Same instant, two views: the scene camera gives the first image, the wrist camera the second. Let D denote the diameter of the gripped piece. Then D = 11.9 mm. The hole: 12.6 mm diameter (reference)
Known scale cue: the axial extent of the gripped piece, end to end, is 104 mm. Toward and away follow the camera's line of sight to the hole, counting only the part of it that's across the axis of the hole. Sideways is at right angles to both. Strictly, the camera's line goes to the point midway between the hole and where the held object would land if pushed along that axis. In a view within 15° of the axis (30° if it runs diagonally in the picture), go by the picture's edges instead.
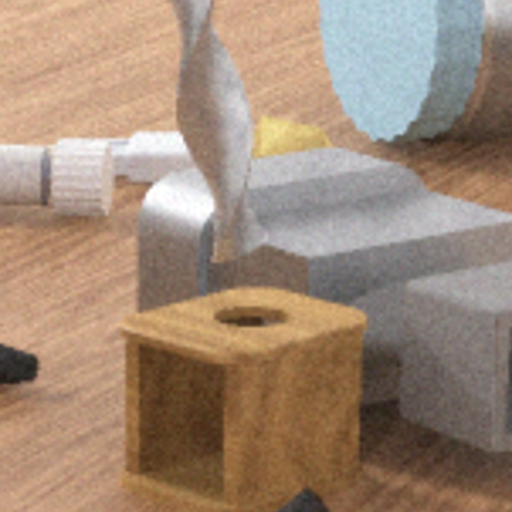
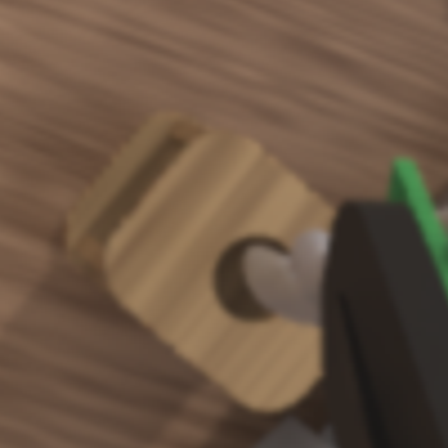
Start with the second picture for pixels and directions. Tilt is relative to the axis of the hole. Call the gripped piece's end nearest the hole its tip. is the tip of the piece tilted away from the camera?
yes

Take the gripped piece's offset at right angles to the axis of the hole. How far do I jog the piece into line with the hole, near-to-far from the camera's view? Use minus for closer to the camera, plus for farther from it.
+1.1 mm

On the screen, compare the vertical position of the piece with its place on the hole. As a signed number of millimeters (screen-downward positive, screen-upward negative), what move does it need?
+1.8 mm

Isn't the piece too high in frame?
Yes

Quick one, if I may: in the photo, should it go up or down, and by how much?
Down, 1.8 mm

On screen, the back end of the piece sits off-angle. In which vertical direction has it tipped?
Up

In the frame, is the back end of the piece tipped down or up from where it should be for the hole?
up
